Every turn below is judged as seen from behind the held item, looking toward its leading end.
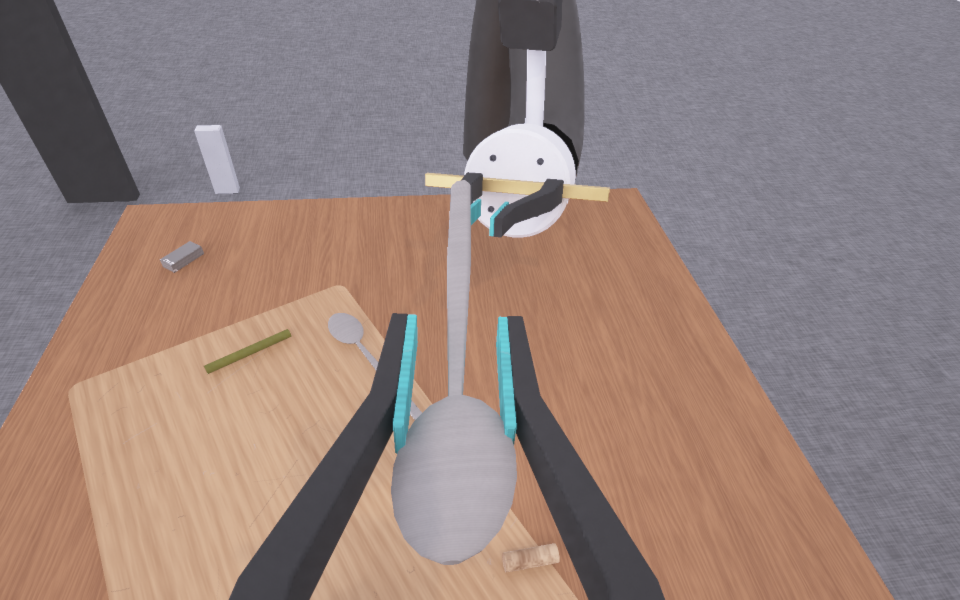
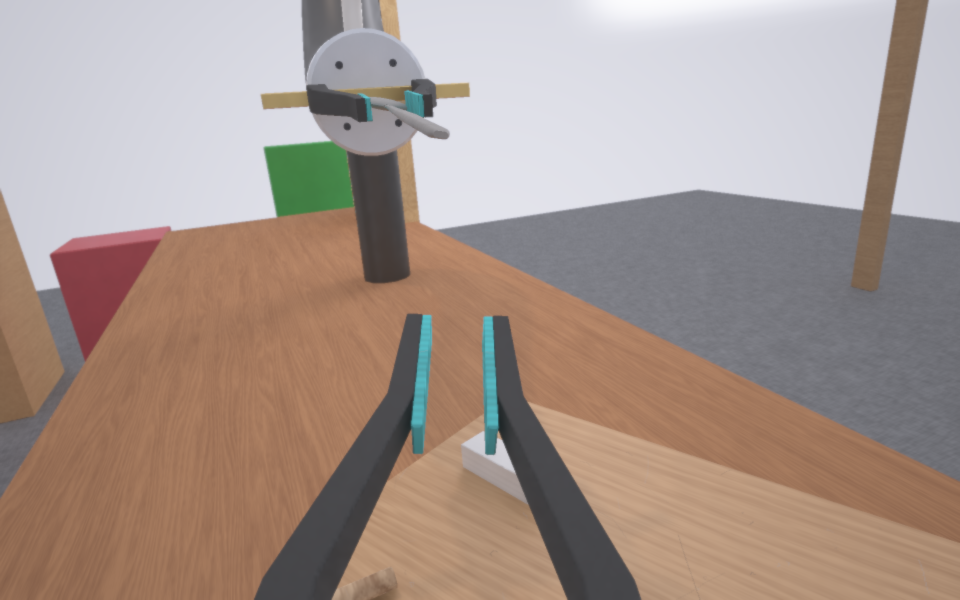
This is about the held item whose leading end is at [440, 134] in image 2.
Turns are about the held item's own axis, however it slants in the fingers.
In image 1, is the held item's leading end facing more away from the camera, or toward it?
away
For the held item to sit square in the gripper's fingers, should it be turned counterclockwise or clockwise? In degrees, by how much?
clockwise, 12°
